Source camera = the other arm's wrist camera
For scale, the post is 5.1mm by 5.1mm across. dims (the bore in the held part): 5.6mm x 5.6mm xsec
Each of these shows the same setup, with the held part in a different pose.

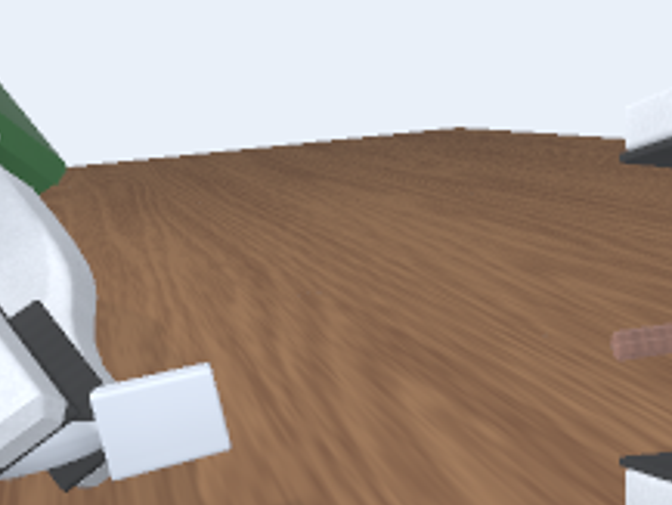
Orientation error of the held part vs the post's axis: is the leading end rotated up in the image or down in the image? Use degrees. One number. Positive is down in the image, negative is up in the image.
-6
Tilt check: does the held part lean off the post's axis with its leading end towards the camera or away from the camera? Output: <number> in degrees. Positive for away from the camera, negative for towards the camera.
14
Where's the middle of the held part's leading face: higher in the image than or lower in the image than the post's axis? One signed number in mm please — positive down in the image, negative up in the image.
0.0

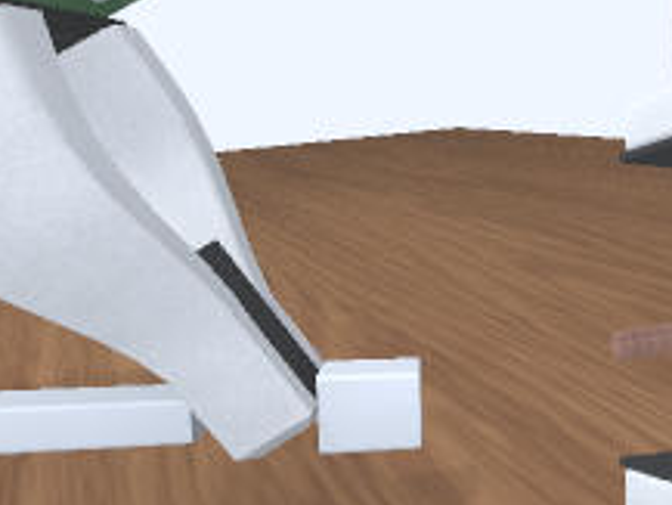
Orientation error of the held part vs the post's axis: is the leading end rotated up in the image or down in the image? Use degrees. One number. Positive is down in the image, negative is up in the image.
6
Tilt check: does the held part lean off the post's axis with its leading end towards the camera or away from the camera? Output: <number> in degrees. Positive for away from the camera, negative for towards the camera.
1
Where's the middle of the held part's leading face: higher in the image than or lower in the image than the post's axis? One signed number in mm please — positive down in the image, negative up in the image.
4.6

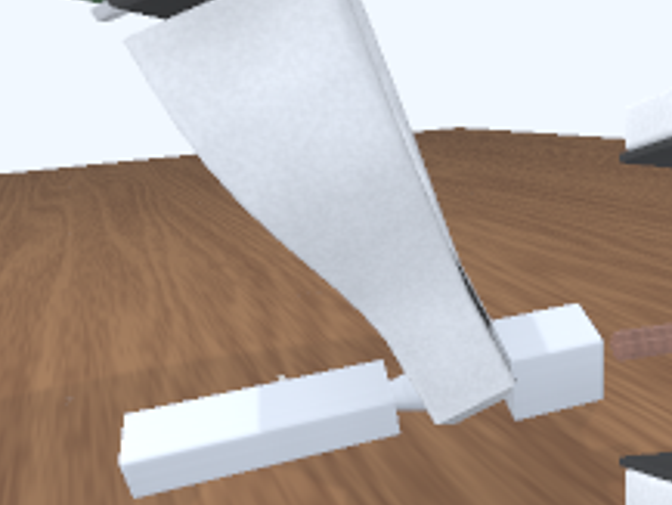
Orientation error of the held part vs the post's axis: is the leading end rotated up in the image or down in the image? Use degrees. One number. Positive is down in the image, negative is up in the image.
-4
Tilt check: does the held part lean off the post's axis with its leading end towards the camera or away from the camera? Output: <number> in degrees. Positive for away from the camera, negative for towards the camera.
7
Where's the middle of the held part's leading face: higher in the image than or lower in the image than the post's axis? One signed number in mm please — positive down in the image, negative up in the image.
0.1

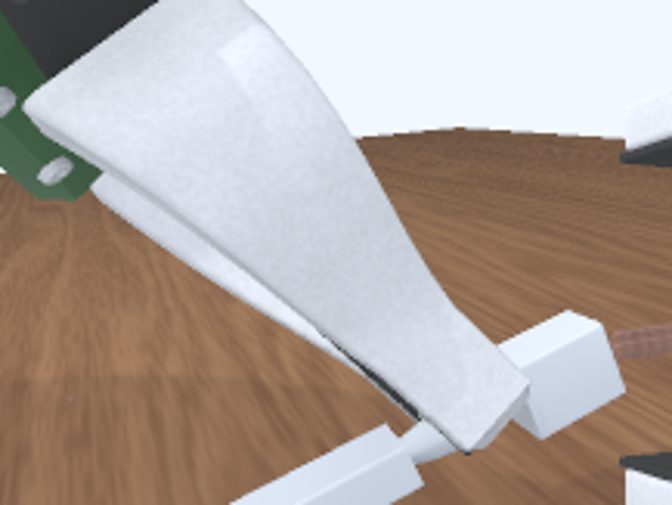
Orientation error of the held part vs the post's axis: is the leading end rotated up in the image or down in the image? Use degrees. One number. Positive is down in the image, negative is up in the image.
-19
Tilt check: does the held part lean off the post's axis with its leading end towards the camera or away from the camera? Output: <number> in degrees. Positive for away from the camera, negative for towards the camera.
11

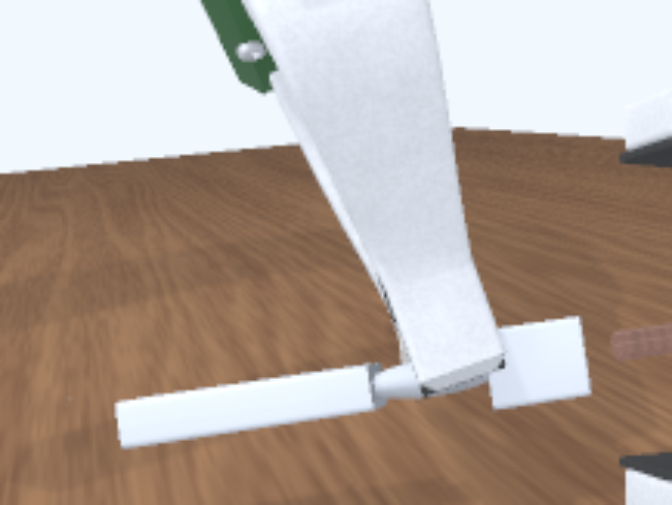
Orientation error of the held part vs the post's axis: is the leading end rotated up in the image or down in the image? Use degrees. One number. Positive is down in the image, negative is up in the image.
0
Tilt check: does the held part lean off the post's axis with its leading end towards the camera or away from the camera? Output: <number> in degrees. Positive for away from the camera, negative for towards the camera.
-6
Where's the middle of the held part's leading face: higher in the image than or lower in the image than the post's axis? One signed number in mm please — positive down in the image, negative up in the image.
0.6

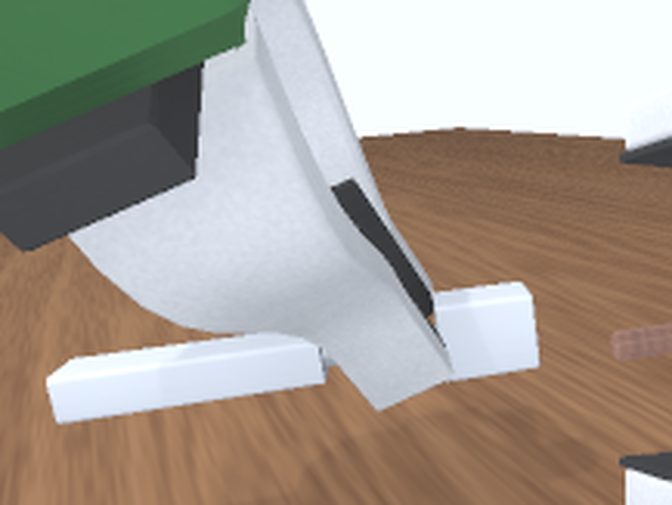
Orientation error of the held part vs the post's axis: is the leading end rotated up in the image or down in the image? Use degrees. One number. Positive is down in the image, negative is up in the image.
-1
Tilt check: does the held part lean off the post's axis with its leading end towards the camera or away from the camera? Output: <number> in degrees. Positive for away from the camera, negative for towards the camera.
2
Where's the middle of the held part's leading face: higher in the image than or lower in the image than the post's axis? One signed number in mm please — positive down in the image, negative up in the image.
-6.4
